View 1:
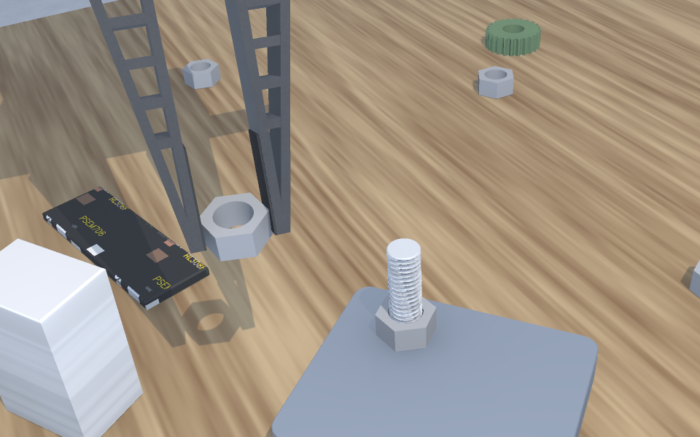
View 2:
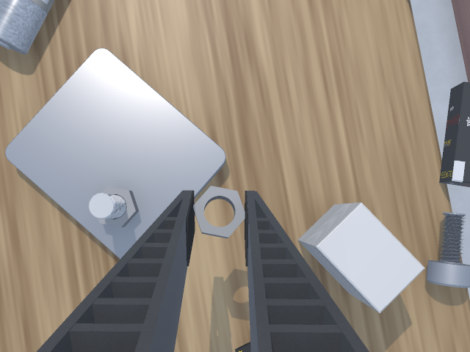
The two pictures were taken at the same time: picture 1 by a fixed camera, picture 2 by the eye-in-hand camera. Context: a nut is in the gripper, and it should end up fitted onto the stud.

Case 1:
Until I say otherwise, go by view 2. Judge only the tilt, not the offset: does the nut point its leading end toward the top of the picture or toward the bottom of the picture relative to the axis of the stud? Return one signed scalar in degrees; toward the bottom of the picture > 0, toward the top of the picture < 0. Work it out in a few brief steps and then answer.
Leading end at (219, 213)
10 mm back along its center line: (219, 210)
If it were straight, that would be at (218, 213)
The difference has a component of 3.0 px toward the top of the picture
At about 3.0 px/mm, that's 3.0 / 3.0 = 1.0 mm
Its rear end leans asin(1.0 / 10) = 6° that way, so its leading end points toward the bottom of the picture
=> +6
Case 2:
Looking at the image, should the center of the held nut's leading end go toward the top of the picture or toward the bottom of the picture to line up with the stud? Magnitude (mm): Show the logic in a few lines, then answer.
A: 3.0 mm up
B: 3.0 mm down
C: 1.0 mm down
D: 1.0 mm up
Leading end at (219, 213), stud at (101, 206)
Gap along the axis ≈ 14.1 mm
Pushed straight on, it lands at (219, 213)
Its miss has a component of 7.8 px toward the bottom of the picture
Scale that way ≈ 2.64 px/mm
Offset = 7.8 / 2.64 = 3.0 mm
=> A
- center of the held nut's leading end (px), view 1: (238, 238)
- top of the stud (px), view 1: (403, 248)
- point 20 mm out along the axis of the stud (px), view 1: (401, 189)
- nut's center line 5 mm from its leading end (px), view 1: (235, 224)
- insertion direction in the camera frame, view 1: [0.06, 0.81, 0.58]
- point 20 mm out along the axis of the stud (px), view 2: (87, 205)
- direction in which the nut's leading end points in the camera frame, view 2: [-0.06, 0.17, 0.98]
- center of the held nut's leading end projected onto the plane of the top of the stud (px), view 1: (245, 279)
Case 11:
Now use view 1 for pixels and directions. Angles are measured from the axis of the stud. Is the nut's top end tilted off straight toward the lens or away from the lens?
Toward the lens, 6 degrees.
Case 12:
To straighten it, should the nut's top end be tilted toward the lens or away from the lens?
Away from the lens, 6 degrees.
